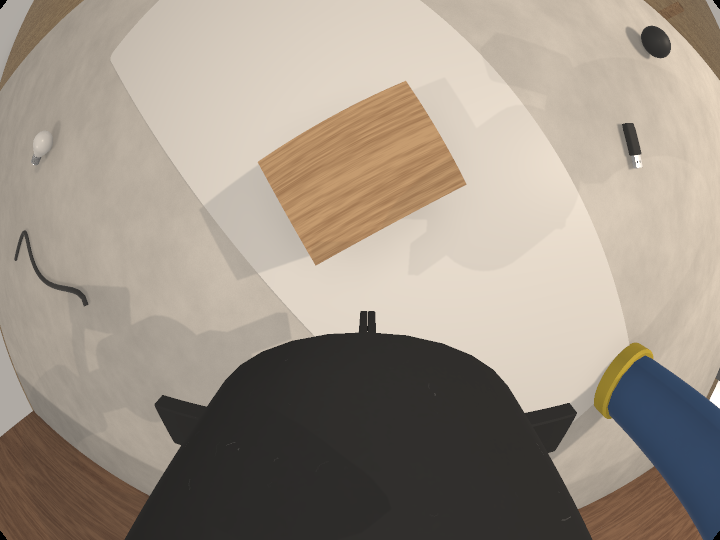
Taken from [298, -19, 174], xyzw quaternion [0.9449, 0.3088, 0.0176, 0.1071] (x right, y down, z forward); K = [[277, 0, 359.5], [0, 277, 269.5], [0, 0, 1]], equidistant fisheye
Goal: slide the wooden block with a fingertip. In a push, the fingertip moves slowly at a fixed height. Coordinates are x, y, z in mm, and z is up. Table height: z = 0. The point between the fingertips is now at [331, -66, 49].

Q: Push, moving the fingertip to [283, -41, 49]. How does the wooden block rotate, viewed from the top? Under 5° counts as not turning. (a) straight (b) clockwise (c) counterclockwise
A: b
